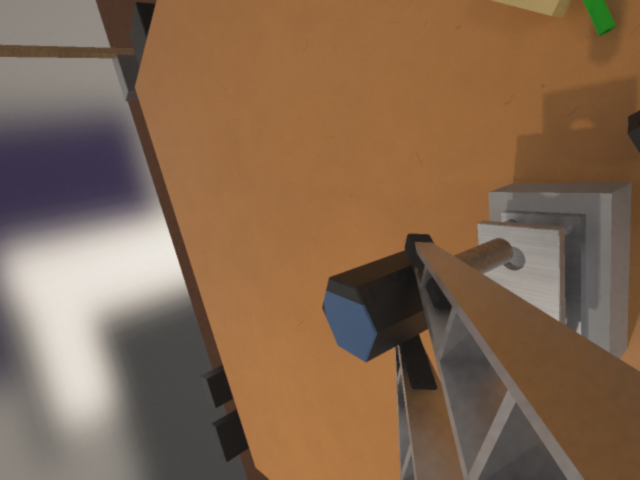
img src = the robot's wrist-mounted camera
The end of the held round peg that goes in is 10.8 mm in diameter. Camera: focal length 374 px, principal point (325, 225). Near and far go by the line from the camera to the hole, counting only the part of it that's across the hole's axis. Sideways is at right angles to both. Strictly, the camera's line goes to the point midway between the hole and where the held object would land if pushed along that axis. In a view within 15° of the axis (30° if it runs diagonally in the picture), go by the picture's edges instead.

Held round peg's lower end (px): (500, 250)
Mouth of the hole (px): (512, 258)
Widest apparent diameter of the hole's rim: 27 px
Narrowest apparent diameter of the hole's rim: 22 px
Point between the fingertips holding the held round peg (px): (407, 280)
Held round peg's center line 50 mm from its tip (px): (416, 287)
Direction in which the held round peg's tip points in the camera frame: [0.82, -0.22, 0.53]
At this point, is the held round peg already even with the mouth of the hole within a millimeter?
No
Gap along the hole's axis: 18 mm
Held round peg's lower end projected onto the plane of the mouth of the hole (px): (521, 239)
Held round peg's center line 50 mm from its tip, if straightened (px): (424, 292)
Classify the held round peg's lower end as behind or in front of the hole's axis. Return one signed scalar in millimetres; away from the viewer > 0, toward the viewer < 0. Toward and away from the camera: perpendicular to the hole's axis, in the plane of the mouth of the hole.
-9
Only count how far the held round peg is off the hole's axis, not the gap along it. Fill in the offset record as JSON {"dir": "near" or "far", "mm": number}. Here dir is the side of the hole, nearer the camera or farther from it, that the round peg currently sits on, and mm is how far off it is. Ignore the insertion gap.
{"dir": "near", "mm": 9}
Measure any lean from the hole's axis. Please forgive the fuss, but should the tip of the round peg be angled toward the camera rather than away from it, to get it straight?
No
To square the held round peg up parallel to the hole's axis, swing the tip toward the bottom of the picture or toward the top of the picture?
Up
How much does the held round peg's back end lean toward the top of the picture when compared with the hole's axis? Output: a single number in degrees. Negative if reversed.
3
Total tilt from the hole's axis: 4°
